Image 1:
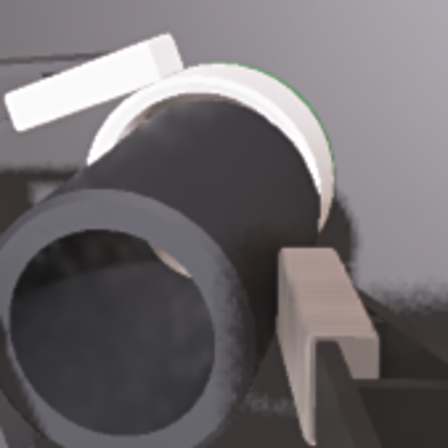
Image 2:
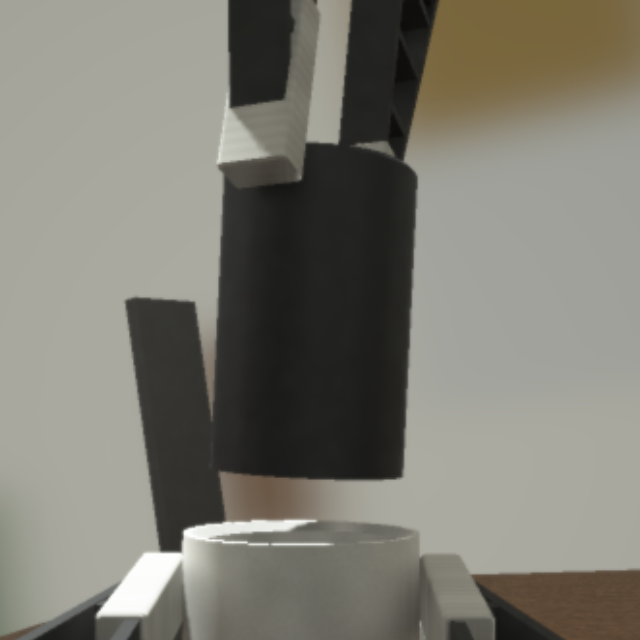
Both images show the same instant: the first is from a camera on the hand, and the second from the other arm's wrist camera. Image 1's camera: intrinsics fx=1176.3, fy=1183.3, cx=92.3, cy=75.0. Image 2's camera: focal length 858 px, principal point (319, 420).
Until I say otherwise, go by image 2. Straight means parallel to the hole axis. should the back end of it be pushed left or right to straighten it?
left

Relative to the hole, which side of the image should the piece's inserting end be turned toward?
Right

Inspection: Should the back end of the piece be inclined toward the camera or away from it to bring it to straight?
The back end should be inclined 1.9° away from the camera.

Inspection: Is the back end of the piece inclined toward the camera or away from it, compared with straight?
The back end is inclined 1.9° toward the camera.

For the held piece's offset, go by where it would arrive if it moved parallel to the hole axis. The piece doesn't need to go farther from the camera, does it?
No, it doesn't.

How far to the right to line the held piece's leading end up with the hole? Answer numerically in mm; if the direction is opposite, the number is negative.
-0.9

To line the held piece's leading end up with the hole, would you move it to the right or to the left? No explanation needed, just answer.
Left
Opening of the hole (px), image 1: (199, 196)
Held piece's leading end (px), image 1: (211, 206)
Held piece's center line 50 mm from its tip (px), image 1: (134, 303)
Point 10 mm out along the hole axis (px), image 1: (187, 208)
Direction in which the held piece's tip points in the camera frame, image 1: [0.32, -0.17, 0.93]
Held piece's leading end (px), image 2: (306, 471)
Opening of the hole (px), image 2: (302, 531)
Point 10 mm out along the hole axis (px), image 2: (302, 481)
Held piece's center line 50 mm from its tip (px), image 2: (318, 229)
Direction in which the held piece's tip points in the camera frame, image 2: [-0.05, 1.00, 0.01]
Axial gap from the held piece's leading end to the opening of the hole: 11.7 mm
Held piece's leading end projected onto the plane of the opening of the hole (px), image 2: (306, 528)
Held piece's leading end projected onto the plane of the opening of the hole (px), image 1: (224, 192)
